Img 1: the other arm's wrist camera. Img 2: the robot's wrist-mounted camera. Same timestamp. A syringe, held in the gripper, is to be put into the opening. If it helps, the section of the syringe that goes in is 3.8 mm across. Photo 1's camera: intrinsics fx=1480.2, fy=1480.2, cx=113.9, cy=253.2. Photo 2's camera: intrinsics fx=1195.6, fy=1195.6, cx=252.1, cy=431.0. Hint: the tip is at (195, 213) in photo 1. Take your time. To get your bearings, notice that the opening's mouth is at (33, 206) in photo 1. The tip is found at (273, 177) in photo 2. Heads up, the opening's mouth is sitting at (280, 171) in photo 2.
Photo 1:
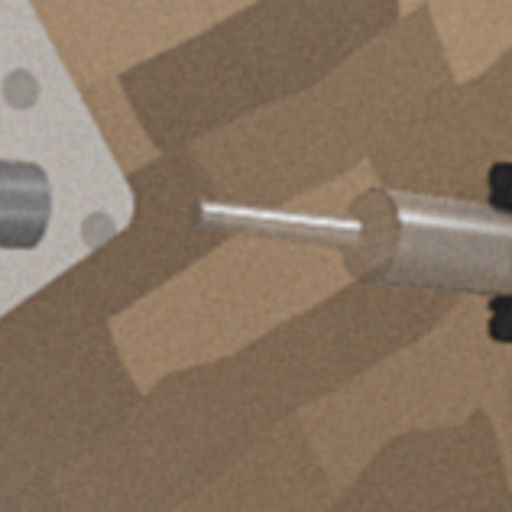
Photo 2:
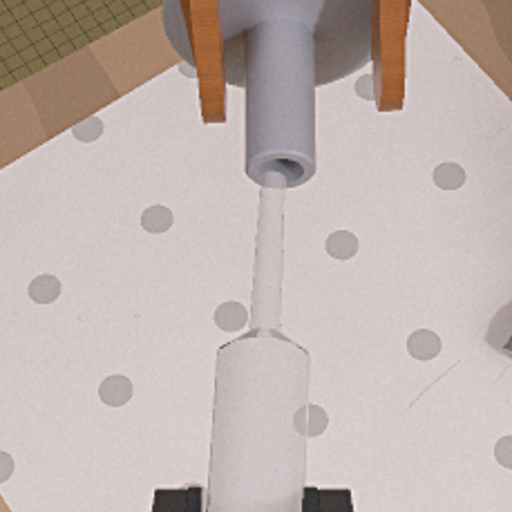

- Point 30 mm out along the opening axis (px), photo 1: (247, 220)
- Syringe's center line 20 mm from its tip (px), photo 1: (340, 231)
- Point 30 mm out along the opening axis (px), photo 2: (282, 366)
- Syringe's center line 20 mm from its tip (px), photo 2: (265, 323)
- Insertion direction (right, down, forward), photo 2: [0.00, -0.94, 0.33]
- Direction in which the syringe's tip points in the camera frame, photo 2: [0.05, -0.94, 0.33]
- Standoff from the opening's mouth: 11.4 mm
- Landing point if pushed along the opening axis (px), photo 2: (272, 100)
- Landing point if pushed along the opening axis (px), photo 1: (104, 206)
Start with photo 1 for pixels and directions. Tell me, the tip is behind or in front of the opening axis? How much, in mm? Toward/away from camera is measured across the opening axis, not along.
In front, 17.0 mm
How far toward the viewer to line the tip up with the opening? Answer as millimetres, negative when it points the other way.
-17.0
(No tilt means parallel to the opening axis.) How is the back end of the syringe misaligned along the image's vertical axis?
Tilted down
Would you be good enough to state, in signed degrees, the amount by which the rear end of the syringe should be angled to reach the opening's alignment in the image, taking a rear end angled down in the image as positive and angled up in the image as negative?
-3°
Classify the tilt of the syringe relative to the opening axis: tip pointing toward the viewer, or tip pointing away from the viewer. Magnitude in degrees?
0 deg
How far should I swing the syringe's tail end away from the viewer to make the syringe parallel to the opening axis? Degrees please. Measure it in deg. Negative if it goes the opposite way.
0
